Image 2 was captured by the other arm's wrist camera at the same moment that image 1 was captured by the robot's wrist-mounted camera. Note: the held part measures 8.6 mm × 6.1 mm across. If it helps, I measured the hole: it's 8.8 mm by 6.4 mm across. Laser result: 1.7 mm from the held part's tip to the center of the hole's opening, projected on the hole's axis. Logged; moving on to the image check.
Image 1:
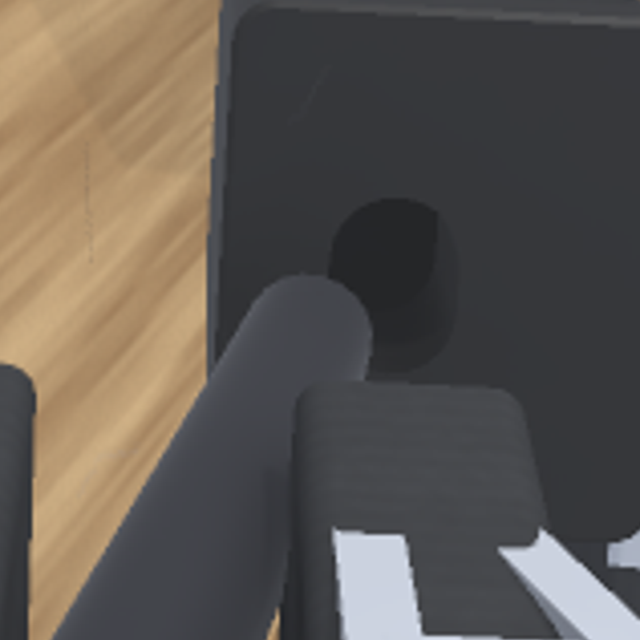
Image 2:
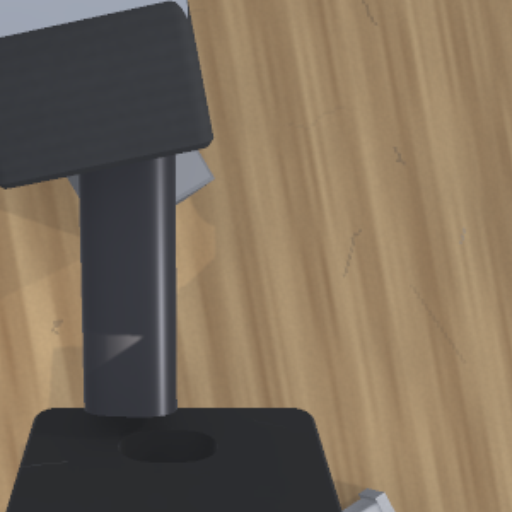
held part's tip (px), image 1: (303, 359)
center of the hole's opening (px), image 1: (393, 286)
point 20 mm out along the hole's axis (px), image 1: (431, 417)
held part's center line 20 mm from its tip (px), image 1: (233, 504)
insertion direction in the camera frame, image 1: [0.00, -0.14, 0.99]
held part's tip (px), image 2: (130, 408)
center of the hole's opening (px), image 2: (167, 445)
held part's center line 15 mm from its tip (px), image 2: (128, 244)
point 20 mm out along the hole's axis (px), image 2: (167, 224)
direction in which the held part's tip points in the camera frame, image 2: [0.01, 0.98, 0.19]
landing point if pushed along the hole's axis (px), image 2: (131, 425)
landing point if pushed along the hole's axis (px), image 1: (302, 349)

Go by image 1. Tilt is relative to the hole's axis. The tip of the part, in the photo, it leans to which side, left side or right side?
right

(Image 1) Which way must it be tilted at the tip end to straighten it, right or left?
left

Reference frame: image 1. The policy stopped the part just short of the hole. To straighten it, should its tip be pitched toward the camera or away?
Its tip should be pitched toward the camera.

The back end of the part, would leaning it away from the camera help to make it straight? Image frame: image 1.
Yes

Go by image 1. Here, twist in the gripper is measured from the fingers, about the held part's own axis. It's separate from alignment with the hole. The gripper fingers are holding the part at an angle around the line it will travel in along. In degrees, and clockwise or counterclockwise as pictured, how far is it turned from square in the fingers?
9 degrees, clockwise

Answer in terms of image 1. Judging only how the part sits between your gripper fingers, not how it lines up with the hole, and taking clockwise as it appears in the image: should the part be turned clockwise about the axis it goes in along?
No

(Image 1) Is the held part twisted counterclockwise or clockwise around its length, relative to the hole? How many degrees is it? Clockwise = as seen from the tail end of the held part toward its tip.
9° clockwise

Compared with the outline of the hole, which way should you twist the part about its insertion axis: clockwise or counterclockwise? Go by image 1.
Twist it counterclockwise.

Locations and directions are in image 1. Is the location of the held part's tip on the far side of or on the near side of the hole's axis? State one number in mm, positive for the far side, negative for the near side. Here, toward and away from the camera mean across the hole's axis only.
2.2

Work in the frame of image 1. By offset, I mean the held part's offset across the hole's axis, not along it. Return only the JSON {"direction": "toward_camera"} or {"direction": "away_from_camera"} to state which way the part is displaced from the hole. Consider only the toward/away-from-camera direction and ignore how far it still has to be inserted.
{"direction": "away_from_camera"}

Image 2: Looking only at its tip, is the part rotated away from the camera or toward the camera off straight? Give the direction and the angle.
Toward the camera, 10°

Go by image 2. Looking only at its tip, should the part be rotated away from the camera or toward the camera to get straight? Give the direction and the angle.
Away from the camera, 10°

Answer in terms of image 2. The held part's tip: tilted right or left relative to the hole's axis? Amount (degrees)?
0°
